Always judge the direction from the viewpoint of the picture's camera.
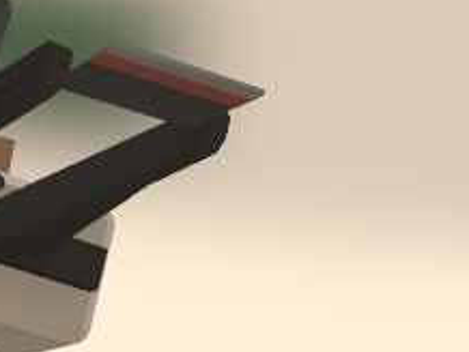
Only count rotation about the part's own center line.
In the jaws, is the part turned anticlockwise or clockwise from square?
Anticlockwise

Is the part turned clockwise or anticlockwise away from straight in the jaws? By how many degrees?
Anticlockwise, 4°
